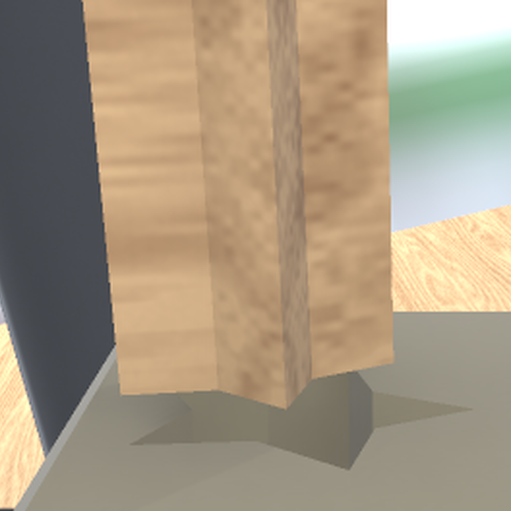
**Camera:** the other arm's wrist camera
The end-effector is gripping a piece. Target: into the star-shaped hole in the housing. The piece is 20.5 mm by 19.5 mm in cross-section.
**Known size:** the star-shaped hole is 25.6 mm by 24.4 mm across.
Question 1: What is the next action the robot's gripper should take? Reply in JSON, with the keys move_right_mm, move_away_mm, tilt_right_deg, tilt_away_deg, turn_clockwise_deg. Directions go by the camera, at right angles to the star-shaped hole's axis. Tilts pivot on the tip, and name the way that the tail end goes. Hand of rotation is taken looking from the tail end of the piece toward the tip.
{"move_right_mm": 3.1, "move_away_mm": -3.2, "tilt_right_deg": 2, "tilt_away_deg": 1, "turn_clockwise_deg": -1}
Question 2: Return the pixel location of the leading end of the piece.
(250, 366)
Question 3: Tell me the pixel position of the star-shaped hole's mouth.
(292, 409)
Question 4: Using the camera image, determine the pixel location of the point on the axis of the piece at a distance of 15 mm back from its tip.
(238, 164)
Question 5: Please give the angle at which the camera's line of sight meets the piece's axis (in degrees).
73°
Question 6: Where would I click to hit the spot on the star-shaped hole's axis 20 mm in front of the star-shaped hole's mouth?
(288, 131)
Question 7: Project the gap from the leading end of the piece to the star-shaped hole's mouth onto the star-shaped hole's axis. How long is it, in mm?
2.4 mm
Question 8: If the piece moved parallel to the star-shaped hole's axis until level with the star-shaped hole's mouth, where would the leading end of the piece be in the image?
(251, 397)
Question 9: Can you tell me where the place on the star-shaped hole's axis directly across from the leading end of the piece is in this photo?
(292, 377)
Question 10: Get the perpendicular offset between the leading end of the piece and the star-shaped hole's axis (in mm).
4.4 mm
